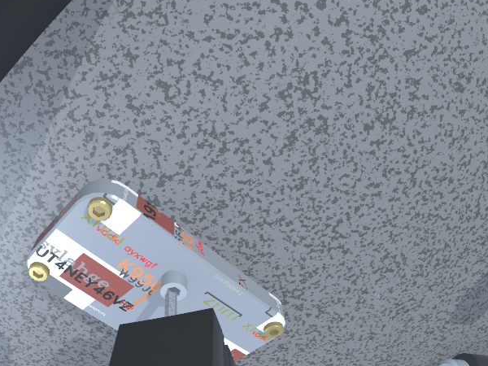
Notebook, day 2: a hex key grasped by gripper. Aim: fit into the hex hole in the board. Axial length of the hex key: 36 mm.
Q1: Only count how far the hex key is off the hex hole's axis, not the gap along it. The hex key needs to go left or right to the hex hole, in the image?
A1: Right
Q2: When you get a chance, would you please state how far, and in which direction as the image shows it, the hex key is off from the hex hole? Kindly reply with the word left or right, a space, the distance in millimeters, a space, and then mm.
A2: left 0.6 mm
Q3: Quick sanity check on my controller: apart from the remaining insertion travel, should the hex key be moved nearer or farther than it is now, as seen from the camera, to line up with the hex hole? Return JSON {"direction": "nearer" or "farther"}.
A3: {"direction": "nearer"}
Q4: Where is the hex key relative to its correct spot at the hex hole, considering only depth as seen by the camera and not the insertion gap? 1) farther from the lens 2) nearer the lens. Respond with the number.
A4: 1
